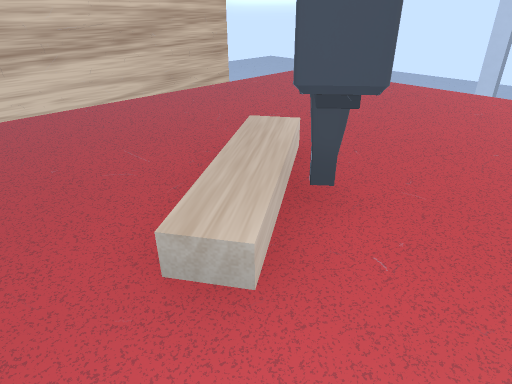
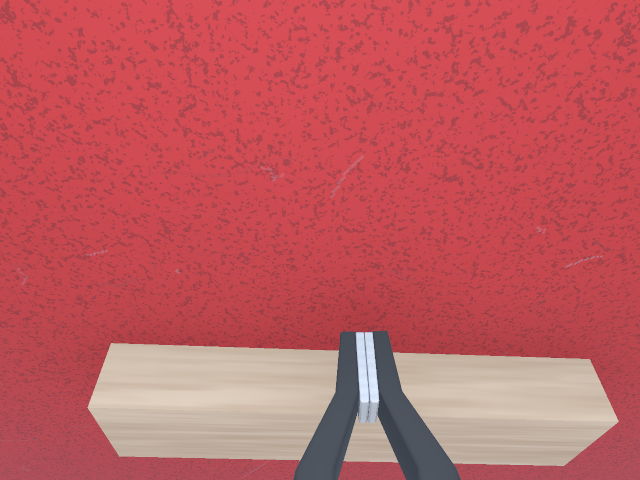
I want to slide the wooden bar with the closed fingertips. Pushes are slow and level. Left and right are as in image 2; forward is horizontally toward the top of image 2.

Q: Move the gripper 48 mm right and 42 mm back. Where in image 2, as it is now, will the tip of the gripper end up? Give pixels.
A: (484, 404)

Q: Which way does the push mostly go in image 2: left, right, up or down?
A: right

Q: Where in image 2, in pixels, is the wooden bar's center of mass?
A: (351, 408)

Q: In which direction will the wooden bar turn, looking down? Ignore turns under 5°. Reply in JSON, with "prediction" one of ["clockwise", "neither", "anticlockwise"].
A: {"prediction": "clockwise"}

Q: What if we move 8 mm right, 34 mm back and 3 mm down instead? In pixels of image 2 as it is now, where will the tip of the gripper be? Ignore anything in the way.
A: (376, 386)
